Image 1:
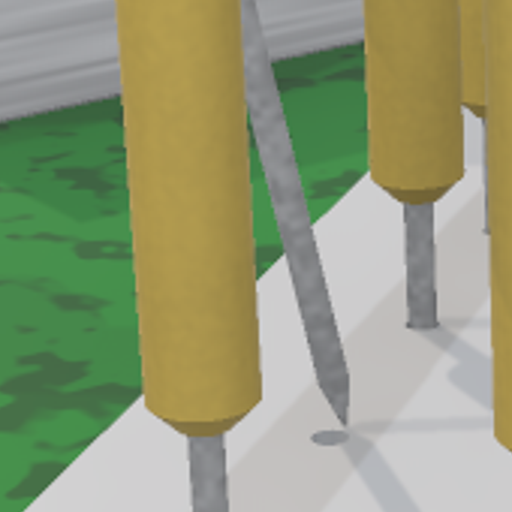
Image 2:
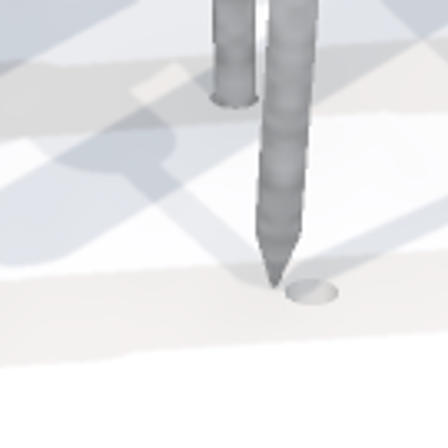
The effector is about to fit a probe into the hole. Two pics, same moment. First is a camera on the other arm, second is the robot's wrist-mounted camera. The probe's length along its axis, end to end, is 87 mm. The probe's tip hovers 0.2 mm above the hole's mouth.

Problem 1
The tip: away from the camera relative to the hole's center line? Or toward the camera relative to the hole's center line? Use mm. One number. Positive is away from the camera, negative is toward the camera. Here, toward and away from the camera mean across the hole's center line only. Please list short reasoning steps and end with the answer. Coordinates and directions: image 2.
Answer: Image 2: tip at (274, 285), hole at (311, 291)
Image 1: tip at (345, 425), hole at (330, 437)
Let g be the gap along the axis, d the offset away from image 2's camera, and s the offset to the right in image 2
s ≈ -1.7 mm
In image 2 it looks 0.2 mm out along the axis: 0.88 g + 0.48 d = 0.2
In image 1 it looks 1.0 mm across the axis (right is positive): 0.86 d - 0.52 s = 1.0
Solving: g = 0.2 mm, d = 0.1 mm
=> 0.1

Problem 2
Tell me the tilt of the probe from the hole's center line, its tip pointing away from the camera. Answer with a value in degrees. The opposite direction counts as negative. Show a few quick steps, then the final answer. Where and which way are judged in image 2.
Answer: Tip at (274, 285)
10 mm back along its center line: (287, 99)
If it were straight, that would be at (275, 75)
The difference has a component of 19.6 px toward the camera
At about 10.35 px/mm, that's 19.6 / 10.35 = 1.9 mm
Its rear end leans asin(1.9 / 10) = 11° that way, so its tip points away from the camera
=> 11

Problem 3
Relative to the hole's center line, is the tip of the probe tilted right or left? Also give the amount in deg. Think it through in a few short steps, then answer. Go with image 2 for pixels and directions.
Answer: Tip at (274, 285)
10 mm back along its center line: (287, 99)
If it were straight, that would be at (275, 75)
The difference has a component of 12.5 px right
At about 23.88 px/mm, that's 12.5 / 23.88 = 0.5 mm
Its rear end leans asin(0.5 / 10) = 3° that way, so its tip points left
=> left, 3°

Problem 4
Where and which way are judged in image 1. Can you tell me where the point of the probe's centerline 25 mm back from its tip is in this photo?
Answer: (250, 49)

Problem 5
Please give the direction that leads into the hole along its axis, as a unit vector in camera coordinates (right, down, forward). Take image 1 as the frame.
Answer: [0.03, 0.94, 0.33]

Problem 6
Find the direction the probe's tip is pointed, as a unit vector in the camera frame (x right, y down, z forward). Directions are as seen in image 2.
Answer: [-0.11, 0.65, 0.75]

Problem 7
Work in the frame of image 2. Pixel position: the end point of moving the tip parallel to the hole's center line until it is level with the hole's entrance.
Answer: (274, 289)

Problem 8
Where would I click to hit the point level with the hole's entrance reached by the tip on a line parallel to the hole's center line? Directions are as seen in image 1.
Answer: (345, 428)

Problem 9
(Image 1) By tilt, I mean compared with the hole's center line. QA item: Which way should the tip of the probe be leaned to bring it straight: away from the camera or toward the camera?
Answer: The tip should be leaned 3° away from the camera.

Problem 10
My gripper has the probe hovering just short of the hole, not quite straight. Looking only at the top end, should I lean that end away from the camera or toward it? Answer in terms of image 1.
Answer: Toward the camera.

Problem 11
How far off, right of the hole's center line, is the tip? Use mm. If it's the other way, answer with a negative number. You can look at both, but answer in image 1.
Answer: 1.0

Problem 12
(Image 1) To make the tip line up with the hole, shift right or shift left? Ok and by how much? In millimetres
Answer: left, 1.0 mm
